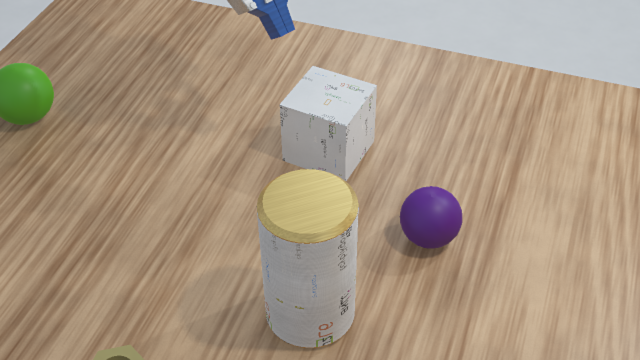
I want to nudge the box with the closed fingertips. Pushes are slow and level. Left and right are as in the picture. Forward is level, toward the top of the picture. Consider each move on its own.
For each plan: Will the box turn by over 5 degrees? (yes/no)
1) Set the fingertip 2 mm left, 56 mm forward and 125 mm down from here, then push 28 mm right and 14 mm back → yes
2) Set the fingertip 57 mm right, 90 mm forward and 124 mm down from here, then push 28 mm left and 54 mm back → yes
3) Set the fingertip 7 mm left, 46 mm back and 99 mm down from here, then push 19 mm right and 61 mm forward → yes
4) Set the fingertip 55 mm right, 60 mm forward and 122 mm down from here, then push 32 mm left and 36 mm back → yes
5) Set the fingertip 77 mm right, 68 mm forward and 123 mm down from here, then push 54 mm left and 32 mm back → yes
